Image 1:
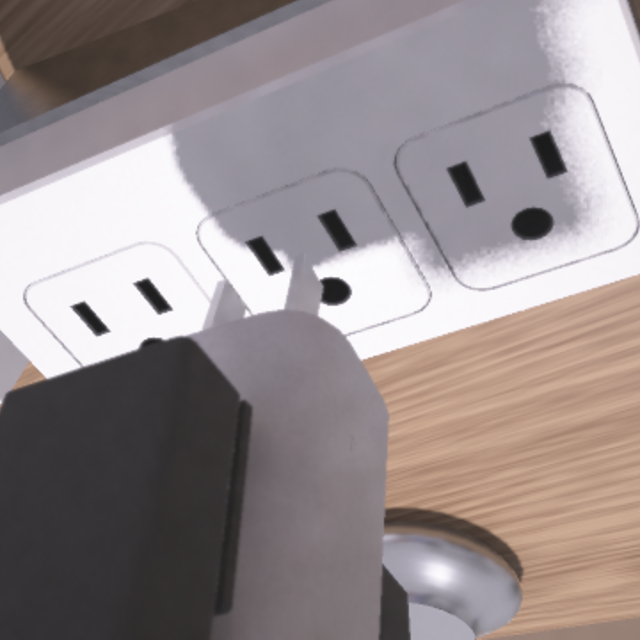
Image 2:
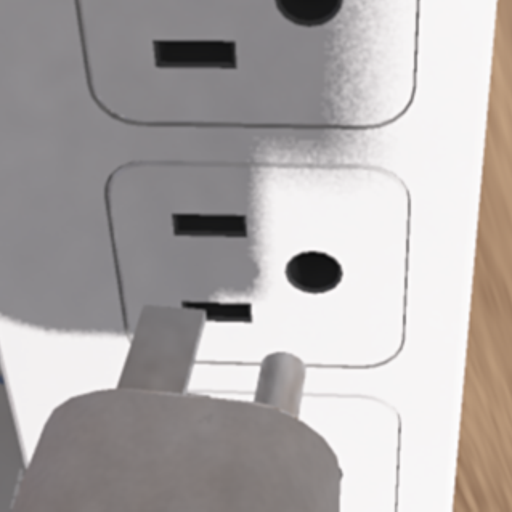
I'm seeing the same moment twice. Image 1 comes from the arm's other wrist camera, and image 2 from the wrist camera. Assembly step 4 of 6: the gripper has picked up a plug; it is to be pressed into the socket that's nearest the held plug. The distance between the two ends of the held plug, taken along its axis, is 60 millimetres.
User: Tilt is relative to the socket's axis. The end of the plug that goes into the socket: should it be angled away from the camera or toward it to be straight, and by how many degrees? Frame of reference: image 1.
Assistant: Toward the camera, 3°
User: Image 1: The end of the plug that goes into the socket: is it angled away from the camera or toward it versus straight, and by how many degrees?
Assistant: Away from the camera, 3°
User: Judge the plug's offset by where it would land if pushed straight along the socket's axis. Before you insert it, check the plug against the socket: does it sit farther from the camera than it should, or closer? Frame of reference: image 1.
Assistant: Closer
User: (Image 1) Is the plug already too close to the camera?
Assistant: Yes
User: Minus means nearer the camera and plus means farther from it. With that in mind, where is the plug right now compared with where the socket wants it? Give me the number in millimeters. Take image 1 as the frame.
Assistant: -0.6 mm
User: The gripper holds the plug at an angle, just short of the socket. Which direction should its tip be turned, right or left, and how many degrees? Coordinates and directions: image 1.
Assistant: Left, 3 degrees
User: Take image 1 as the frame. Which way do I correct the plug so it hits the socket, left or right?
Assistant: right
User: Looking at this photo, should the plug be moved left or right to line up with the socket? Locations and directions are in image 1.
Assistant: It should be moved right.
